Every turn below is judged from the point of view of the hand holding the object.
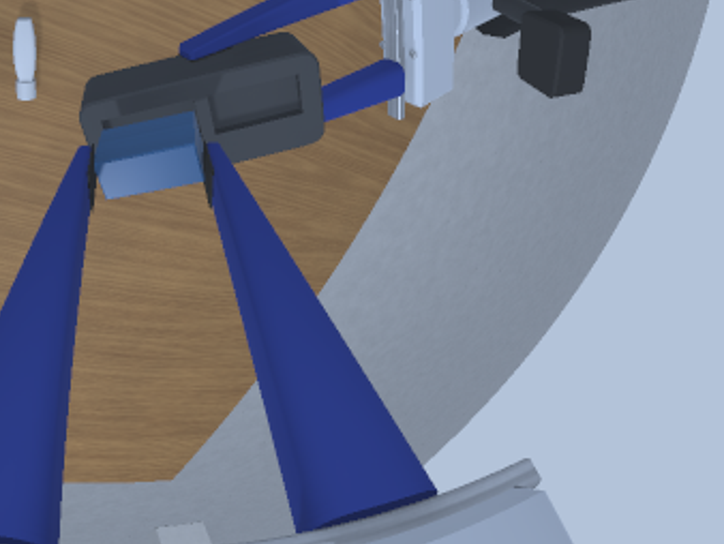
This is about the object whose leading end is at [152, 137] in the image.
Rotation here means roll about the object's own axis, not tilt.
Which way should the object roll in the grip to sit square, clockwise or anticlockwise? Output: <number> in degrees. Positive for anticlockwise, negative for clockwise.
-15
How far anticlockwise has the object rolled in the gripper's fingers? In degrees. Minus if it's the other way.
15
